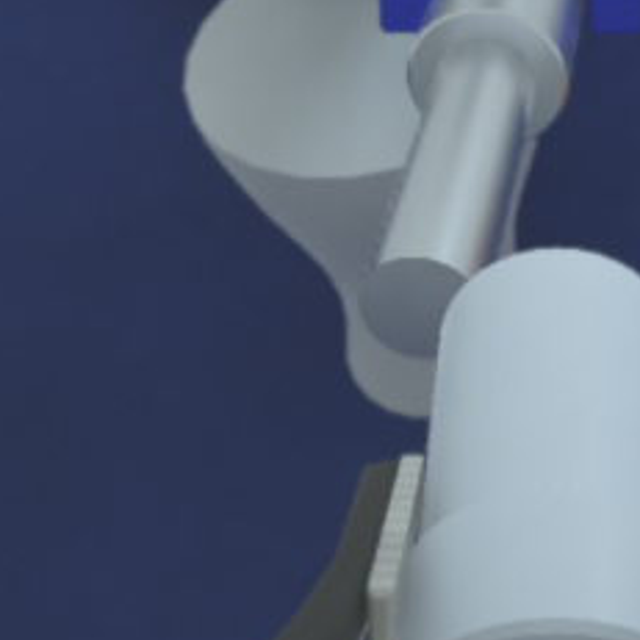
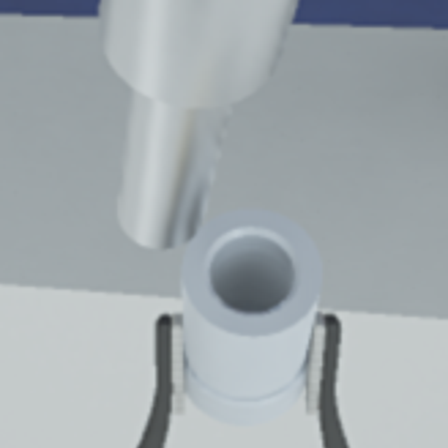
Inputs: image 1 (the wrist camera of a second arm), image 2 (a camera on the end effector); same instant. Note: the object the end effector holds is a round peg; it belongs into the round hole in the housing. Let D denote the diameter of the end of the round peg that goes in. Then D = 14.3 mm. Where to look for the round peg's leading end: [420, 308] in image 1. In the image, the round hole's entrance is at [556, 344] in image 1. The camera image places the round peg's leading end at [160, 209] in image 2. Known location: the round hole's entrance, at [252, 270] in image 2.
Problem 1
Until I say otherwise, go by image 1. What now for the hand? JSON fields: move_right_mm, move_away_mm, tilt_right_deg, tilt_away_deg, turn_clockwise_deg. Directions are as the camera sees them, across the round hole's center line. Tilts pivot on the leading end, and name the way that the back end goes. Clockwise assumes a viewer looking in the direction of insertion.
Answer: {"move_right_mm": 14.8, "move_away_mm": -6.5, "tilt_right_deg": -6, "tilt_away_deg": 1, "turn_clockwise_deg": 0}
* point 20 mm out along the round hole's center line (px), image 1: [556, 224]
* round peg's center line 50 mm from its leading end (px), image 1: [488, 75]
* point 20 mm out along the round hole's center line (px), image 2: [257, 215]
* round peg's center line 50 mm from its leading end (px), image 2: [193, 24]
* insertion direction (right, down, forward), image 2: [0.01, 0.49, 0.87]
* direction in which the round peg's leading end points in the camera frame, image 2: [-0.10, 0.49, 0.87]
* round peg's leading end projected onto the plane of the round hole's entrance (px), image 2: [162, 242]
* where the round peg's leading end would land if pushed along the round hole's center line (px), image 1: [410, 385]
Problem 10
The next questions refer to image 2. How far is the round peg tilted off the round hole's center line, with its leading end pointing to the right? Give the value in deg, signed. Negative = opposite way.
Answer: -6
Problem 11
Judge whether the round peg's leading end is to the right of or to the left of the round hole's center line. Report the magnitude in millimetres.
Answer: left, 15.4 mm
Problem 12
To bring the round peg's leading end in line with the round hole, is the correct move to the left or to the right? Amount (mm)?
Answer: right, 15.4 mm
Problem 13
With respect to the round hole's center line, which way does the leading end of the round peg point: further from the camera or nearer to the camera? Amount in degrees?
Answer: 0 degrees
